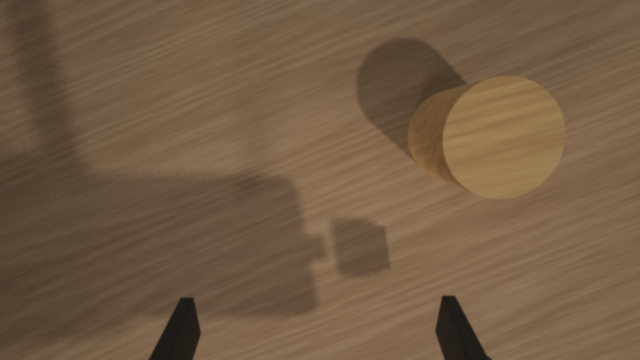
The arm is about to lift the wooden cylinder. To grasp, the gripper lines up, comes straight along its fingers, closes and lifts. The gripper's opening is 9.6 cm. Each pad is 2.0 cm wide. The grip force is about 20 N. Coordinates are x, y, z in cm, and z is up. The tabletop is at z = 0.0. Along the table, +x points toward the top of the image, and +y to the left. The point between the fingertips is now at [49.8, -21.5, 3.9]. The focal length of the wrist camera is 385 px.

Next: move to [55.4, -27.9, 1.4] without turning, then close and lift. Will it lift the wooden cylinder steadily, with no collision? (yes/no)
yes

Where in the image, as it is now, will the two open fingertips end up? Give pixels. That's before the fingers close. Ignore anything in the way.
[354, 168] and [569, 167]

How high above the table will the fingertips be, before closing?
1.4 cm

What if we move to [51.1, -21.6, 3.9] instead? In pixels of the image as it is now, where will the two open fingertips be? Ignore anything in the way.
[200, 283] and [443, 281]

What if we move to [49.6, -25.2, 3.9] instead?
[291, 321] and [531, 319]

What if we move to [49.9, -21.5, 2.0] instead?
[211, 291] and [424, 290]
